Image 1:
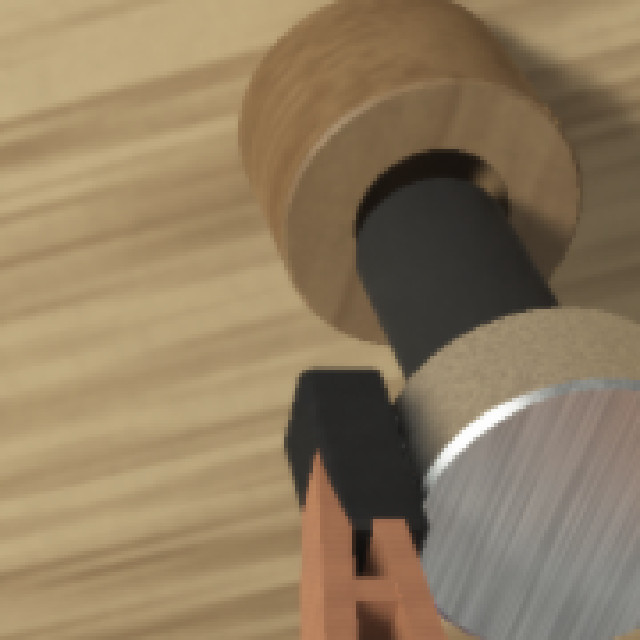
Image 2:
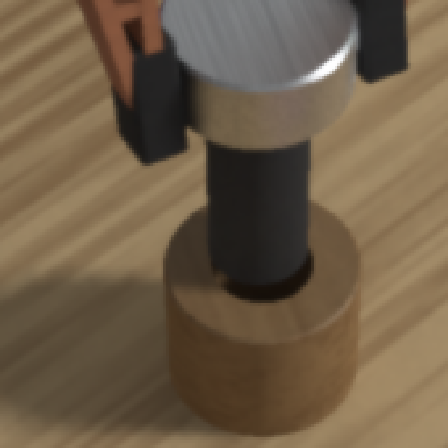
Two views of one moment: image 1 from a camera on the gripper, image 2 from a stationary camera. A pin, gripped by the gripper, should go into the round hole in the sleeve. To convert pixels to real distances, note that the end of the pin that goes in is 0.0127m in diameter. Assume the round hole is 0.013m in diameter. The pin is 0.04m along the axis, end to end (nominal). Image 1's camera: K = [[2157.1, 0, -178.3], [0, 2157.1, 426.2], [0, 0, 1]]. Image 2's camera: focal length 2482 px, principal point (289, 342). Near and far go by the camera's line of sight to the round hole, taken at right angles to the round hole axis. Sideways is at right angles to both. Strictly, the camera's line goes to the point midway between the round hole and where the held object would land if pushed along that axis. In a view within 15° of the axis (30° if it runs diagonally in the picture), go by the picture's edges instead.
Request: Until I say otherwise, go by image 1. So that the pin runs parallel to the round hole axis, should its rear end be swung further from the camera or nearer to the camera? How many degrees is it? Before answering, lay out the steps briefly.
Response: Tip at (431, 246)
30 mm back along its center line: (535, 444)
If it were straight, that would be at (538, 442)
The difference has a component of 0.7 px further from the camera
At about 11.22 px/mm, that's 0.7 / 11.22 = 0.1 mm
Its rear end leans asin(0.1 / 30) = 0° that way
=> 0°

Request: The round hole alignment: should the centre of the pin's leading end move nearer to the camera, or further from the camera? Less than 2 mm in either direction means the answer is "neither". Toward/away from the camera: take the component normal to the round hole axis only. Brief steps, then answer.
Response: Image 1: tip at (431, 246), round hole at (431, 219)
Image 2: tip at (258, 245), round hole at (262, 263)
Let g be the gap along the axis, d the offset away from image 1's camera, and s the offset to the right in image 1
s ≈ -1.1 mm
In image 1 it looks 2.0 mm out along the axis: 0.52 g + 0.85 d = 2.0
In image 2 it looks -0.6 mm across the axis (right is positive): -0.86 d - 0.51 s = -0.6
Solving: g = 1.6 mm, d = 1.4 mm
=> neither
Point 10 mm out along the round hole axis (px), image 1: (463, 277)
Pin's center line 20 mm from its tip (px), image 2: (257, 136)
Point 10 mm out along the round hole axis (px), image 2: (262, 211)
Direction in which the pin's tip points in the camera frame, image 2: [-0.01, 0.62, 0.79]
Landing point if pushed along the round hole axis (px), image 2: (258, 253)
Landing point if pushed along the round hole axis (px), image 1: (426, 237)
